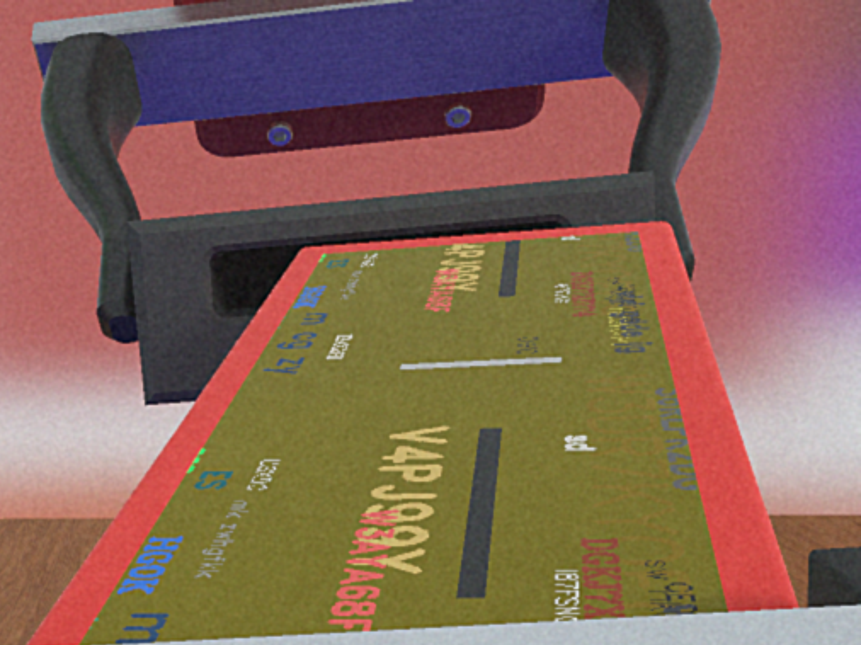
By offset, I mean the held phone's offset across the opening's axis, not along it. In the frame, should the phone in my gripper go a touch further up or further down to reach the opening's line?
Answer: down

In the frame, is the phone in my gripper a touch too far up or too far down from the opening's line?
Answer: up

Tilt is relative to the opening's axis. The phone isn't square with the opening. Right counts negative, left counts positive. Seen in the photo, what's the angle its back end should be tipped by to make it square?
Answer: -7.6°

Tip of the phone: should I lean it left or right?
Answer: Left.

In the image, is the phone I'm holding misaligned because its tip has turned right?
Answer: Yes

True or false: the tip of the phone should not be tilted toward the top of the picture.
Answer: True

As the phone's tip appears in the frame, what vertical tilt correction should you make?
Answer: Tip tilted down

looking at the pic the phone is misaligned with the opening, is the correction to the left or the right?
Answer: to the left

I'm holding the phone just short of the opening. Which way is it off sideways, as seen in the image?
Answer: Right.
